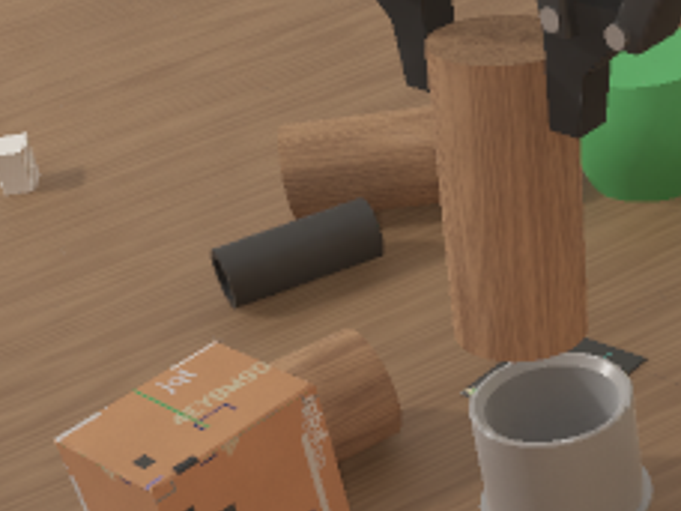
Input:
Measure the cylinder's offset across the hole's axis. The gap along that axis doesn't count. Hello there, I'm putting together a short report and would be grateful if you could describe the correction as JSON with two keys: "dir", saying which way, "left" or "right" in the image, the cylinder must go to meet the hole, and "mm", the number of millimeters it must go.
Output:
{"dir": "right", "mm": 4.2}

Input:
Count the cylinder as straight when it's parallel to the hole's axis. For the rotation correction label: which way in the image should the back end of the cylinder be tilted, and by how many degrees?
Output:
Left, 5°

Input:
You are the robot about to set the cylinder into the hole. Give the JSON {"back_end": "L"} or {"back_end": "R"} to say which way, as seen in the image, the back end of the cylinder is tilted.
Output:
{"back_end": "R"}

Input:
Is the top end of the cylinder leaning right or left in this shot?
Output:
Right.

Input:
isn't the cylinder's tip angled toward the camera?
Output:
yes

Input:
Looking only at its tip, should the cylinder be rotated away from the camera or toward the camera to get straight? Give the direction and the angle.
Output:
Away from the camera, 3°

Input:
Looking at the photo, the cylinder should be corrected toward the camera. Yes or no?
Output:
No

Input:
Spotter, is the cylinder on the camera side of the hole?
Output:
Yes
